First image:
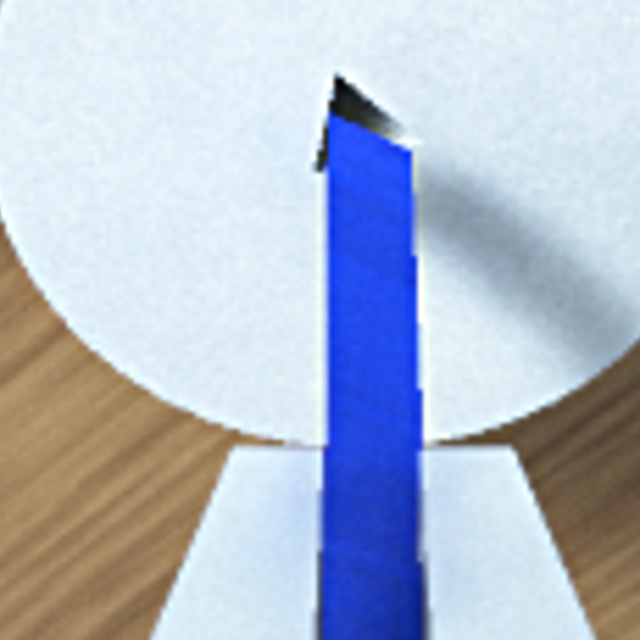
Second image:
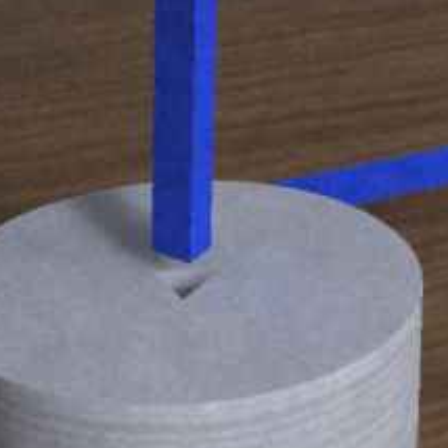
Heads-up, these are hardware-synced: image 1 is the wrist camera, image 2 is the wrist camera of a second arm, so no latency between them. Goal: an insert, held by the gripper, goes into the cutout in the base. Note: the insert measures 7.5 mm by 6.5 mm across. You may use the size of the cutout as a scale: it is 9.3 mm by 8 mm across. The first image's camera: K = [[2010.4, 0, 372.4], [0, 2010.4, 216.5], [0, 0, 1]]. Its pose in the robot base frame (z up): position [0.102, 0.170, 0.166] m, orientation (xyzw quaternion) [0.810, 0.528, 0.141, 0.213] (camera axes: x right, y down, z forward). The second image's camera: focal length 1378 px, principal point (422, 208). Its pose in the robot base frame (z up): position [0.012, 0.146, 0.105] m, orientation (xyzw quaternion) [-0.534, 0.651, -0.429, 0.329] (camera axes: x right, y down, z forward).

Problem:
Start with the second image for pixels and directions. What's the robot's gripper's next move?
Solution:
Tilt the insert's back end 4° to the left and 10° nearer to the camera, pivoting on its tip. Twist it 12° clockwise, as seen from its back end. Then guide it straight in.
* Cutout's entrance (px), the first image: (357, 129)
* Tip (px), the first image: (355, 148)
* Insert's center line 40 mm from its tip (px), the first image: (359, 544)
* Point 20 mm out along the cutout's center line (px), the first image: (356, 258)
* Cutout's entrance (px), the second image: (185, 279)
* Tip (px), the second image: (184, 255)
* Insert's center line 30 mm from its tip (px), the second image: (188, 14)
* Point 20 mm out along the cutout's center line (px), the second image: (178, 131)
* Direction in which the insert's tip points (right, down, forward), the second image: [-0.06, 0.97, 0.24]
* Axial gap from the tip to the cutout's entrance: 0.004 m
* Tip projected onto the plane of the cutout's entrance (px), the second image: (185, 280)
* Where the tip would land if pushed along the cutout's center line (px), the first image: (356, 127)
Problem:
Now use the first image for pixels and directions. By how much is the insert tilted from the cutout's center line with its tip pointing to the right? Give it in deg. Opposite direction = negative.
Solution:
-1
